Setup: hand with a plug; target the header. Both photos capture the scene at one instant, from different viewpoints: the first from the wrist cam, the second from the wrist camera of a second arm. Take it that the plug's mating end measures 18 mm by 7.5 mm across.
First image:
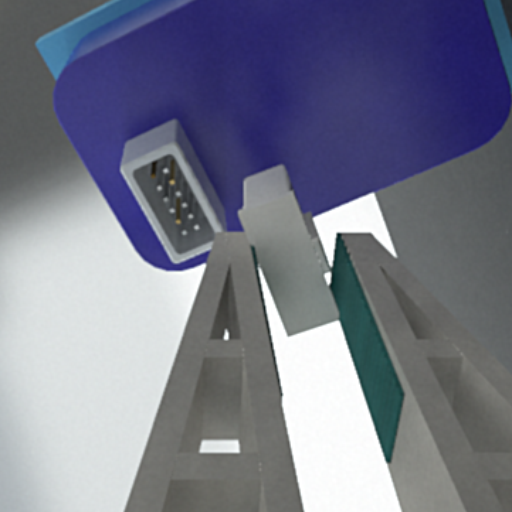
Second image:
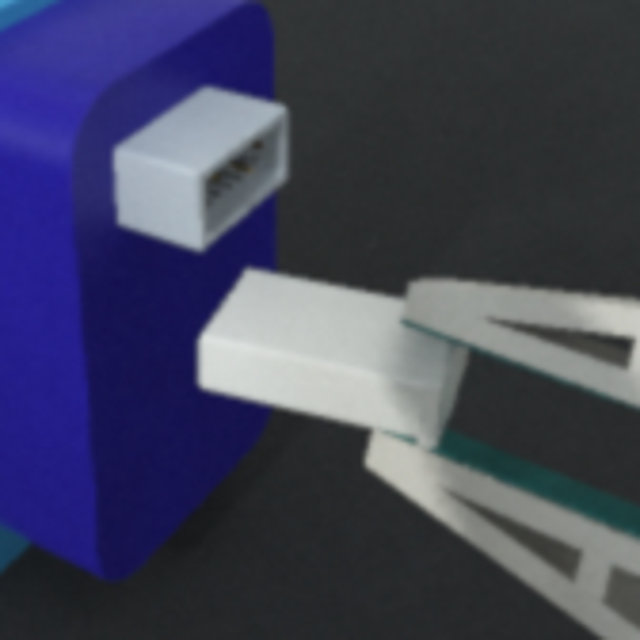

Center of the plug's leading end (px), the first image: [281, 218]
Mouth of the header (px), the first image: [175, 205]
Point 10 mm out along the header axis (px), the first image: [174, 231]
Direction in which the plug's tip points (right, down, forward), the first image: [0.10, -0.25, 0.96]
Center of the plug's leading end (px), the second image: [224, 326]
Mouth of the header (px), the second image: [245, 177]
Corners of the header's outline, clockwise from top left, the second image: [204, 179], [282, 119], [283, 175], [206, 238]
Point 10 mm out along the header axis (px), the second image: [315, 197]
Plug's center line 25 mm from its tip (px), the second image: [423, 368]
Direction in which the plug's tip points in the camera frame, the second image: [-0.92, -0.13, 0.37]
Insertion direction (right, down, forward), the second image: [-0.81, -0.19, 0.56]
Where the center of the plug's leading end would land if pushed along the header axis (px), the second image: [209, 320]
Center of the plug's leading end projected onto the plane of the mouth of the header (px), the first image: [279, 212]

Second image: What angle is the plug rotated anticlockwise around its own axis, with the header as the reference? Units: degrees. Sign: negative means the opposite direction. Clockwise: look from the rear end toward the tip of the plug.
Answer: -3

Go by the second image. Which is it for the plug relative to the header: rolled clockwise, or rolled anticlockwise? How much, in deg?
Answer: Clockwise, 3°

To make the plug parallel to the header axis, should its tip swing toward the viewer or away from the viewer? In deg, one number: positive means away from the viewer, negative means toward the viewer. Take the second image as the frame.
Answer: 11

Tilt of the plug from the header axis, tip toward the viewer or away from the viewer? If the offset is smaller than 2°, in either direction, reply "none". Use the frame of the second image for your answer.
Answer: Toward

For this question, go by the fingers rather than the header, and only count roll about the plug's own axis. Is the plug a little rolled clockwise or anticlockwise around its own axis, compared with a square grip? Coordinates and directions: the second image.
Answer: Anticlockwise

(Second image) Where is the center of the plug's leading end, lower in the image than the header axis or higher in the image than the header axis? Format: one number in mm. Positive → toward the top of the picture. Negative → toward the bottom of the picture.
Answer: -18.6

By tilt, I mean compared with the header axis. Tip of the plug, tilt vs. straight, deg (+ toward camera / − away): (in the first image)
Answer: -13°
